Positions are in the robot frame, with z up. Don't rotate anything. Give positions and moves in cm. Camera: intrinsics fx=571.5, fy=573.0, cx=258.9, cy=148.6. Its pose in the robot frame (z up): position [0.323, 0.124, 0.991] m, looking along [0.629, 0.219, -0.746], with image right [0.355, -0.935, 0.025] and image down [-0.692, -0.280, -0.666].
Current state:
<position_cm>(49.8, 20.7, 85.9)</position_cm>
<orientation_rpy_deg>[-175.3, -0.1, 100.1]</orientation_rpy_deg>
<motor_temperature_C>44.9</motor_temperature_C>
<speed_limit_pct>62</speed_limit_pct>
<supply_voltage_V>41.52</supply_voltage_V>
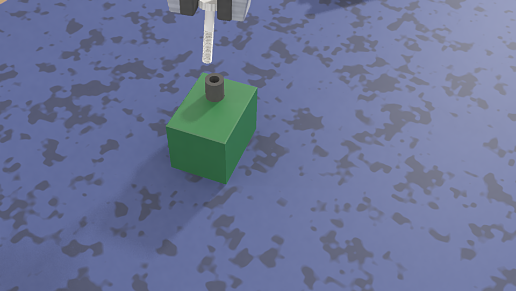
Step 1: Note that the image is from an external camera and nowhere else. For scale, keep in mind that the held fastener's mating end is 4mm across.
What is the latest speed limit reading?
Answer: 62%

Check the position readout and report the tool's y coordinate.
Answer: 20.7

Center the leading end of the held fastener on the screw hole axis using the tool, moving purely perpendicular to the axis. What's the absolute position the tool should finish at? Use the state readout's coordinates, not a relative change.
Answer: (49.1, 20.0, 85.9)

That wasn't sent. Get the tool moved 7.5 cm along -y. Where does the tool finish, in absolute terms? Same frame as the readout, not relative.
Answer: (49.8, 13.2, 85.9)
